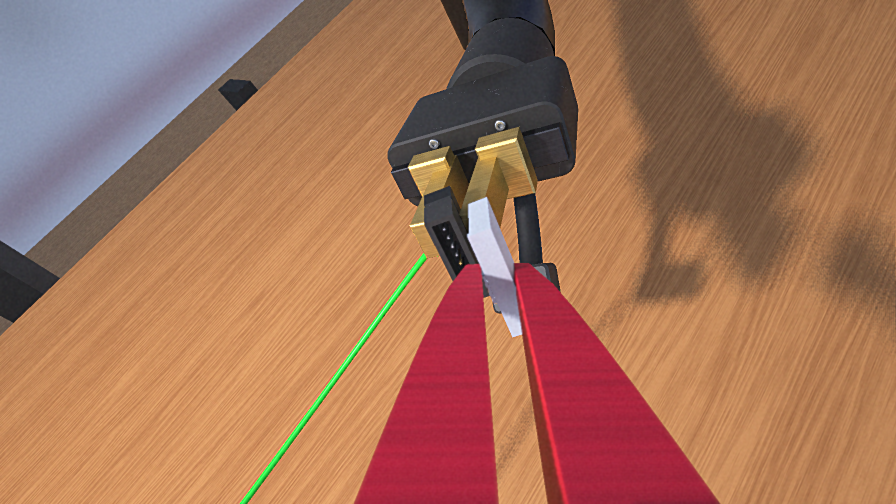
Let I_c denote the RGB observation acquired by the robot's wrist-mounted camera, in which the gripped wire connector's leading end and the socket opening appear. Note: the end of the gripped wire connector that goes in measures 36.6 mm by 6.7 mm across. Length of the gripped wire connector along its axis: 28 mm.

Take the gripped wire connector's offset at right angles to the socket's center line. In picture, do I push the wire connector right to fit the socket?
No
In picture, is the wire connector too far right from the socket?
Yes
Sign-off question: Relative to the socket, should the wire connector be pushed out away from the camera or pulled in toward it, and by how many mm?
Out away from the camera, 12.1 mm
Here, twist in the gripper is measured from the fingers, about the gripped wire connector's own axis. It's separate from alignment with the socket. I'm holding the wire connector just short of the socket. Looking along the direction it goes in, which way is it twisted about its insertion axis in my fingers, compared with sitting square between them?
Counterclockwise
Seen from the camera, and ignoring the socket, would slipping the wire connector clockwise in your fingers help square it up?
Yes
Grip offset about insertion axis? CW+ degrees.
-21°
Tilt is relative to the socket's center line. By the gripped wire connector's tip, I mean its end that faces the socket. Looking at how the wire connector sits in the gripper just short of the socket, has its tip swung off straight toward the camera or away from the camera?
Its tip has swung 8° away from the camera.
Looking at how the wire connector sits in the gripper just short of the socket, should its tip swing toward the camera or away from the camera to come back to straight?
Its tip should swing 8° toward the camera.
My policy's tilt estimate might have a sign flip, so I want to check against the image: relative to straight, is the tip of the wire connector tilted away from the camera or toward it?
The tip is tilted away from the camera.
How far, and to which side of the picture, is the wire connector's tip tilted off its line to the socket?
2° to the right
